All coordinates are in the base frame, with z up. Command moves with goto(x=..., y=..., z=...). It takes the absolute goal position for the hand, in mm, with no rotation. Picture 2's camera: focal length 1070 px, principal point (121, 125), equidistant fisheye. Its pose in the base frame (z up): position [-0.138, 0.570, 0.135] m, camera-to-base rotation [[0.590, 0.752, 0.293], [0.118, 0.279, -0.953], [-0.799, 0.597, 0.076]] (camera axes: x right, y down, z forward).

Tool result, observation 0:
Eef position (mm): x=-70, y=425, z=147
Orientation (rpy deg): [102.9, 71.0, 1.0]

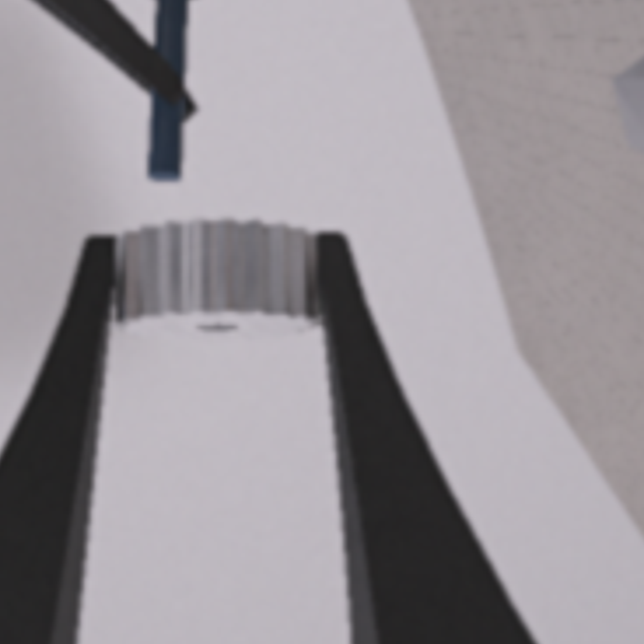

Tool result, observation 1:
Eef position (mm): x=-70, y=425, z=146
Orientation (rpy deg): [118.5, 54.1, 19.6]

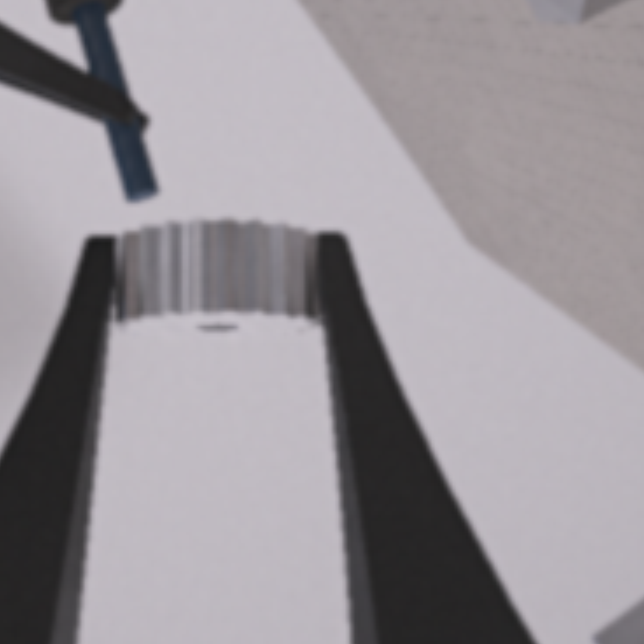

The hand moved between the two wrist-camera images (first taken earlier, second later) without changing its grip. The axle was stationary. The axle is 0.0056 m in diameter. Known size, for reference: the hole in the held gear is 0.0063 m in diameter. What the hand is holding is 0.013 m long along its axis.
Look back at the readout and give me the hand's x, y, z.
x=-70, y=425, z=146
